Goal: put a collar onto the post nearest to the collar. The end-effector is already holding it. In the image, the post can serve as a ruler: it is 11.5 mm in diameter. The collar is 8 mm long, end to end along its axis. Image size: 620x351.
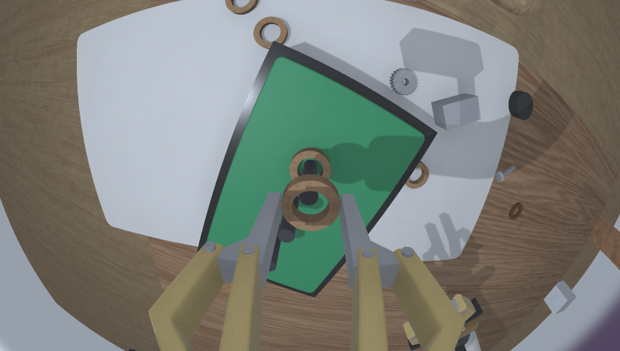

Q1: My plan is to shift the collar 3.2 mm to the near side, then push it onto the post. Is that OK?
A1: Not yet. That move goes the wrong way. Shift the collar 3.2 mm to the far side. Then push it straight on.
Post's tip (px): (308, 197)
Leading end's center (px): (310, 199)
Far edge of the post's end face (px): (308, 205)
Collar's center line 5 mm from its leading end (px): (310, 204)
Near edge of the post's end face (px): (309, 188)
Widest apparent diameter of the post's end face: 19 px
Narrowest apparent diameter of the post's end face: 17 px
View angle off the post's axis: 29°
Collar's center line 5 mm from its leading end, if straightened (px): (310, 204)
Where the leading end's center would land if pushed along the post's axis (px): (311, 192)
